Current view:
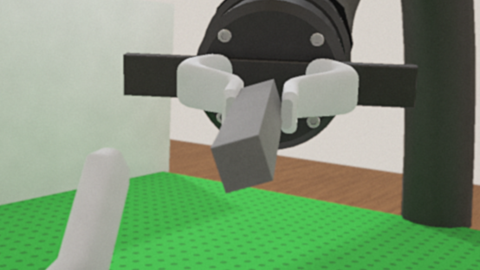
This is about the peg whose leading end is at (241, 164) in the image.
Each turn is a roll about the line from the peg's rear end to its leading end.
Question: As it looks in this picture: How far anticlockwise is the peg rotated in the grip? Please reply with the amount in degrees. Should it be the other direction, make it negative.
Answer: 19
